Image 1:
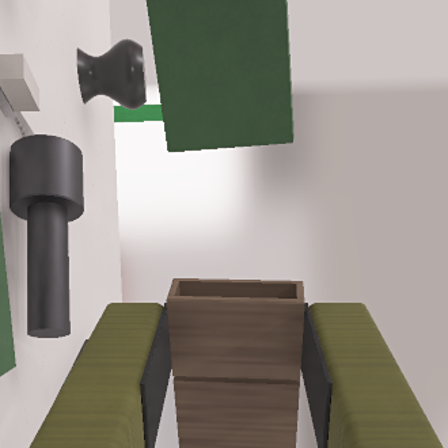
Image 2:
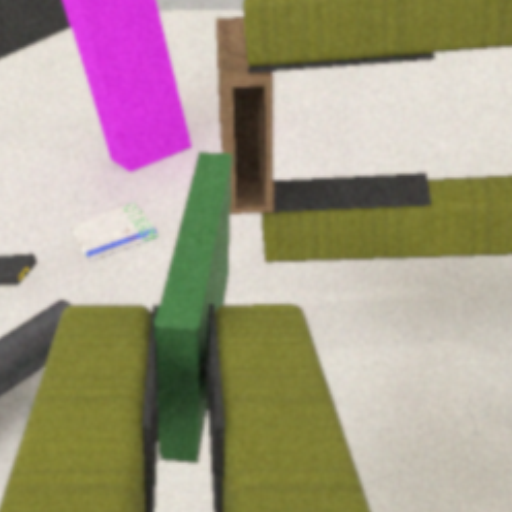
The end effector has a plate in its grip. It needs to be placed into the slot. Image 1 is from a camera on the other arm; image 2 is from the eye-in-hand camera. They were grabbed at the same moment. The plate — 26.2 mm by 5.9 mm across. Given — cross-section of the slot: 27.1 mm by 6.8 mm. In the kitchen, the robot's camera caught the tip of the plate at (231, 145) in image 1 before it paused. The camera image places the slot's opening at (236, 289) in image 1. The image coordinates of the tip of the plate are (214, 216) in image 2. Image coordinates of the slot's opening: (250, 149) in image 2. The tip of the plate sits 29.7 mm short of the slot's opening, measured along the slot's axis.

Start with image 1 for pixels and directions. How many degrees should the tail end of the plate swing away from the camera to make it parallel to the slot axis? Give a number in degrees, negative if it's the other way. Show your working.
Tip at (231, 145)
20 mm back along its center line: (221, 40)
If it were straight, that would be at (229, 40)
The difference has a component of 2.2 px further from the camera
At about 0.75 px/mm, that's 2.2 / 0.75 = 2.9 mm
Its tail end leans asin(2.9 / 20) = 8° that way, so its tip points nearer to the camera
=> -8
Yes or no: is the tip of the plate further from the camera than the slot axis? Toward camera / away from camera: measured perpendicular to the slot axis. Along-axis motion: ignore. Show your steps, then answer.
Image 1: tip at (231, 145), slot at (236, 289)
Image 2: tip at (214, 216), slot at (250, 149)
Let g be the gap along the axis, d the offset away from image 1's camera, and s the offset to the right in image 1
s ≈ -0.6 mm
In image 1 it looks 30.1 mm out along the axis: 0.87 g + 0.5 d = 30.1
In image 2 it looks -8.7 mm across the axis (right is positive): -1.0 d + 0.08 s = -8.7
Solving: g = 29.6 mm, d = 8.7 mm
=> yes
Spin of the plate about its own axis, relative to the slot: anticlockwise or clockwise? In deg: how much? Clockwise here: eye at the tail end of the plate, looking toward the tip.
3° clockwise
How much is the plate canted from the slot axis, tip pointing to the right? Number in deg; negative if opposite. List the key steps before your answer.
Tip at (231, 145)
20 mm back along its center line: (221, 40)
If it were straight, that would be at (229, 40)
The difference has a component of 8.6 px to the left
At about 5.18 px/mm, that's 8.6 / 5.18 = 1.7 mm
Its tail end leans asin(1.7 / 20) = 5° that way, so its tip points to the right
=> 5
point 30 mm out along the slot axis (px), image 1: (234, 157)
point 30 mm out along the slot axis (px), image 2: (260, 208)
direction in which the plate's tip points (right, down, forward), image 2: [0.12, -0.62, 0.77]
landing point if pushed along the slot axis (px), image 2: (210, 157)
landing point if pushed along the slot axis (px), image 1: (233, 271)
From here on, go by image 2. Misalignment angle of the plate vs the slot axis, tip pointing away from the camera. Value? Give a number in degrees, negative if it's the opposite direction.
-5
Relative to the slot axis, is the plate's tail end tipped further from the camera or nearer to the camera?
further
